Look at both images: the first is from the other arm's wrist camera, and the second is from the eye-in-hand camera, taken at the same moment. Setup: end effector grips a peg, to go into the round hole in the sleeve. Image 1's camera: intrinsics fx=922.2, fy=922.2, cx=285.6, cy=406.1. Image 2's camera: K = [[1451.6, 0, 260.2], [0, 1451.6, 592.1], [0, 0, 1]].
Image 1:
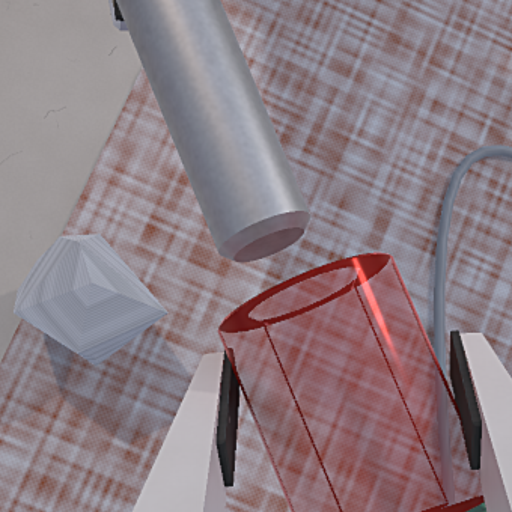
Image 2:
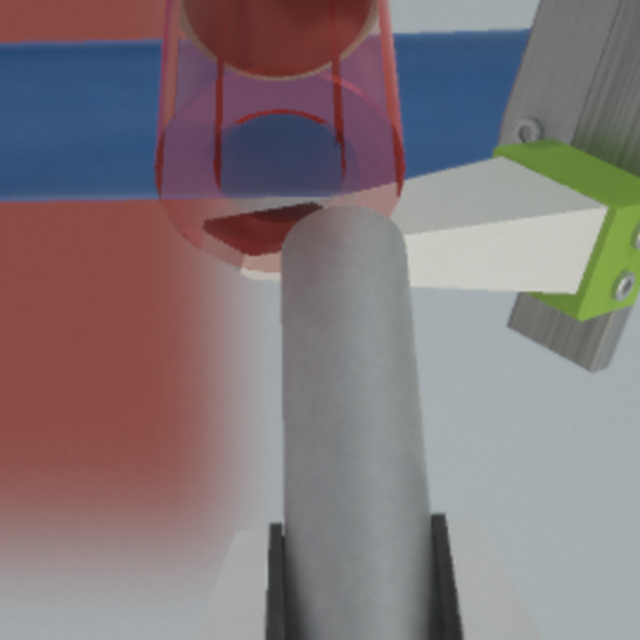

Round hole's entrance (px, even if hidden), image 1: (304, 294)
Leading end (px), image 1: (269, 245)
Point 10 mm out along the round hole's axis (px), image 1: (275, 224)
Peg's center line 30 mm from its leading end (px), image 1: (180, 29)
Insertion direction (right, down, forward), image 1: [0.38, 0.92, -0.10]
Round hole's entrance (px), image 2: (279, 178)
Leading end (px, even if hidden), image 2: (343, 246)
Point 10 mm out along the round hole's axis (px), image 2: (280, 246)
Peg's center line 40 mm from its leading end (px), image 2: (359, 572)
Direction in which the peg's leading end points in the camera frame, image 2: [0.00, -0.80, 0.60]
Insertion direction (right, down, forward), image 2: [0.00, -0.80, 0.60]
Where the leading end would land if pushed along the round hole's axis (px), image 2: (341, 207)
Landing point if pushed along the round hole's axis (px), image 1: (287, 289)

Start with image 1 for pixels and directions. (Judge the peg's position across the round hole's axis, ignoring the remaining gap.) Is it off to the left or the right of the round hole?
left

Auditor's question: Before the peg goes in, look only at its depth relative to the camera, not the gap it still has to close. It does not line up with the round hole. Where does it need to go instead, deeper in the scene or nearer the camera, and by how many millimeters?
Deeper in the scene, 6.8 mm

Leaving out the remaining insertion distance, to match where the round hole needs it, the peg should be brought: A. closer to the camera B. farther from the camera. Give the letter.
B

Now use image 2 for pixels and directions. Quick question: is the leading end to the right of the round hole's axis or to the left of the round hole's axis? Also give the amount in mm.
Right, 5.9 mm

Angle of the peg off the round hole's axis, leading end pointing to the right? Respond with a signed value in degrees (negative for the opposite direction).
0
